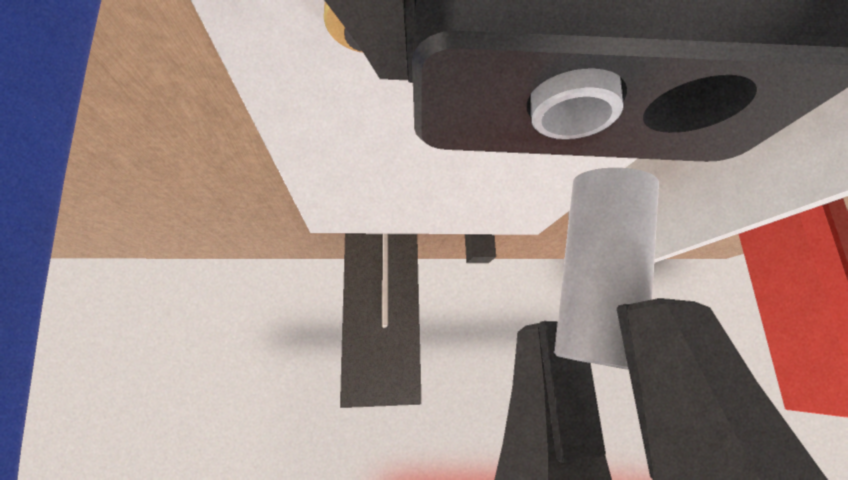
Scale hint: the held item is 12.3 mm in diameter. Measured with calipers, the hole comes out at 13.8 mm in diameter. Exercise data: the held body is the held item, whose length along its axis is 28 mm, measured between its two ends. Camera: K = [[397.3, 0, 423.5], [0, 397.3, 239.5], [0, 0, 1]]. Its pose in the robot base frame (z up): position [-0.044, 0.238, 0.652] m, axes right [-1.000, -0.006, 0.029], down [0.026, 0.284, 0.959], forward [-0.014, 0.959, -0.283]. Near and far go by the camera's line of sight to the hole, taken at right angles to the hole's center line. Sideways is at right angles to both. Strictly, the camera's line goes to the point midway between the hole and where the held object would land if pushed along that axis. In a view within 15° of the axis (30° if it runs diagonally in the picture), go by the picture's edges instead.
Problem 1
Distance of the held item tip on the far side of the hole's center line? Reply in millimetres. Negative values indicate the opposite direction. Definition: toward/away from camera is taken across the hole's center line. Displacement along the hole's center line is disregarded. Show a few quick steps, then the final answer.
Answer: Tip at (614, 183), hole at (696, 107)
Gap along the axis ≈ 9.1 mm
Pushed straight in, it lands at (609, 132)
Its miss has a component of 5.2 px further from the camera
Scale that way ≈ 3.32 px/mm
Offset = 5.2 / 3.32 = 1.6 mm
Answer: 1.6
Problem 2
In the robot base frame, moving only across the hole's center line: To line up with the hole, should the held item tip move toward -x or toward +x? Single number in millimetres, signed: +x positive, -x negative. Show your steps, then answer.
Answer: Move to the right ≈ 11.9 mm, along [-0.84, -0.53, 0.06]
Move further from the camera ≈ -1.6 mm, along [-0.53, 0.85, 0.04]
x: 11.9 × -0.84 + -1.6 × -0.53 = -9.1 mm
Answer: -9.1
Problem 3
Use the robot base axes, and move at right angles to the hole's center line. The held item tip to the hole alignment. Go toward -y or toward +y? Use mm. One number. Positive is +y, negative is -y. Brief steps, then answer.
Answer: Move to the right ≈ 11.9 mm, along [-0.84, -0.53, 0.06]
Move further from the camera ≈ -1.6 mm, along [-0.53, 0.85, 0.04]
y: 11.9 × -0.53 + -1.6 × 0.85 = -7.7 mm
Answer: -7.7
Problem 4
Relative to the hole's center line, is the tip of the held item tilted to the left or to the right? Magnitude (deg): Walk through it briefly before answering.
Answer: Tip at (614, 183)
20 mm back along its center line: (603, 310)
If it were straight, that would be at (626, 311)
The difference has a component of 23.1 px to the left
At about 7.54 px/mm, that's 23.1 / 7.54 = 3.1 mm
Its back end leans asin(3.1 / 20) = 9° that way, so its tip points to the right
Answer: Right, 9°
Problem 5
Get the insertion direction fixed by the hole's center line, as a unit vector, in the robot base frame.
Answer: [-0.08, 0.00, -1.00]
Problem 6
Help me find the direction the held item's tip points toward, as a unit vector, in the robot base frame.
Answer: [-0.20, -0.08, -0.98]
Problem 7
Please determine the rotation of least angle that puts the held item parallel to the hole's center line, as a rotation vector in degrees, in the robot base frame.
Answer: [5, -7, 0]
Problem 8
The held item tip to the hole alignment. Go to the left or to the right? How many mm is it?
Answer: Right, 11.9 mm
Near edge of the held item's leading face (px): (608, 167)
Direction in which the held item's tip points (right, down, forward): [0.18, -0.96, 0.20]
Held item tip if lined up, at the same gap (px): (706, 163)
